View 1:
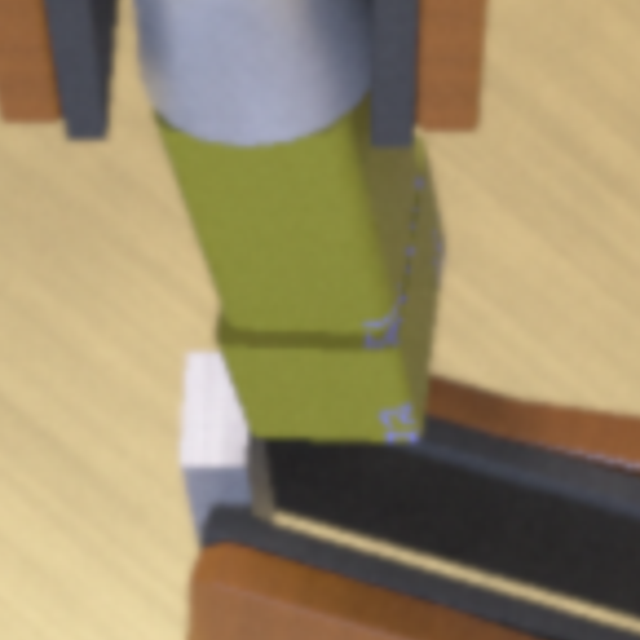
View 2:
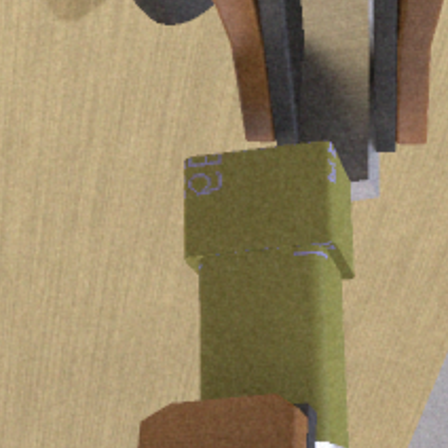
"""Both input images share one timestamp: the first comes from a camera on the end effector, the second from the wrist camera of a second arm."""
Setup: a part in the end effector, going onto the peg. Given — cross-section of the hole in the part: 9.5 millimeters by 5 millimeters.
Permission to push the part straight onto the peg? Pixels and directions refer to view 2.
No. Swing the part's back end 3° left and 5° towards the camera, pivoting on its leading end. Roll it 6° counterclockwise, as seen from its back end. Move the part 7.8 mm right and 6.6 mm away from the camera. Then push it straight on.
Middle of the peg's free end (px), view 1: (215, 408)
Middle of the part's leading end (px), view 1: (348, 335)
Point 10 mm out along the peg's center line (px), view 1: (201, 327)
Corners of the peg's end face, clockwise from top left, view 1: (187, 353), (250, 353), (245, 465), (180, 465)
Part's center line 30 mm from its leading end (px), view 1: (271, 60)
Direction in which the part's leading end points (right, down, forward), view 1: [0.15, 0.44, 0.88]
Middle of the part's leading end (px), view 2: (269, 170)
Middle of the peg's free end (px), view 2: (337, 193)
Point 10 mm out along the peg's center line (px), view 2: (337, 271)
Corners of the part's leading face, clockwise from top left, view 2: (181, 156), (330, 138), (351, 183), (214, 199)
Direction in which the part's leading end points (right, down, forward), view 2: [-0.05, -0.96, 0.29]
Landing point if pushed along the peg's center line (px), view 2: (269, 163)
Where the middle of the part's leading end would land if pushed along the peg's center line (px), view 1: (349, 342)
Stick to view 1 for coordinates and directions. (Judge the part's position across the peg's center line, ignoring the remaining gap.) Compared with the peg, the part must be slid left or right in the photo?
Left
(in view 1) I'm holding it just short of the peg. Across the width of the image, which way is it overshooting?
To the right.
